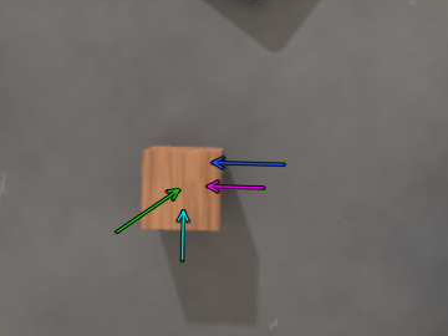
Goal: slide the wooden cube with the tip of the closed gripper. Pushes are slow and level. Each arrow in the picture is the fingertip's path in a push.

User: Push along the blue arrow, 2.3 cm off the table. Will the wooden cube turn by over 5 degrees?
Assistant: Yes
